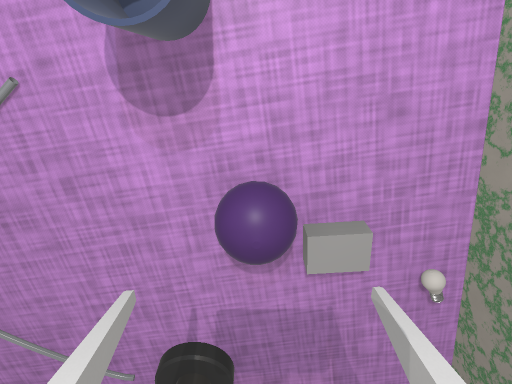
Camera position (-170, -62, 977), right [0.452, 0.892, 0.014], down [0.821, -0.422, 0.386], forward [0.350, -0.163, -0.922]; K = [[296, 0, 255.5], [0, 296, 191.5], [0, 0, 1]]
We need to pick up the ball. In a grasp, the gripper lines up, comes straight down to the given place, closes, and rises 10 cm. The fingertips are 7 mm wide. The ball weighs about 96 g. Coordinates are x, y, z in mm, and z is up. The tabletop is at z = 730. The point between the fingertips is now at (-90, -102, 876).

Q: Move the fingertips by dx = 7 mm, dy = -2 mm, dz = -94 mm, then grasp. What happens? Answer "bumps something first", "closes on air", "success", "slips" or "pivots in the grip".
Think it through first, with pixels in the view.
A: Open fingertips: (185, 212) and (324, 210)
Their height above the table: 52 mm
Way in: clear.
The fingers overlap it by 11 mm from their tips.
They meet a corner or a slope.
That's too steep for friction to hold.
Answer: slips

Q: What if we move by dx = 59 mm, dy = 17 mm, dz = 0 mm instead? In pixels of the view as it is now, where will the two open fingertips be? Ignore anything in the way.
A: (235, 365) and (443, 362)

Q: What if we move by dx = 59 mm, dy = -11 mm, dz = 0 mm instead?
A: (187, 383) and (388, 380)

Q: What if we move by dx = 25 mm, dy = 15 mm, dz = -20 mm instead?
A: (201, 290) and (399, 287)

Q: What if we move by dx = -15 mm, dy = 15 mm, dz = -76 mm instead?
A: (184, 186) and (343, 185)

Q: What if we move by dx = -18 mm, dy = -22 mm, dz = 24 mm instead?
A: (25, 332) and (320, 327)

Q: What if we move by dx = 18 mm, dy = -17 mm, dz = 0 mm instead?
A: (128, 336) and (348, 332)

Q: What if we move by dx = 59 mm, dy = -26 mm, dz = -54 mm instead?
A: (183, 313) and (332, 311)

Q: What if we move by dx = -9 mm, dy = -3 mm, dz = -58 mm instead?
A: (156, 218) and (326, 216)
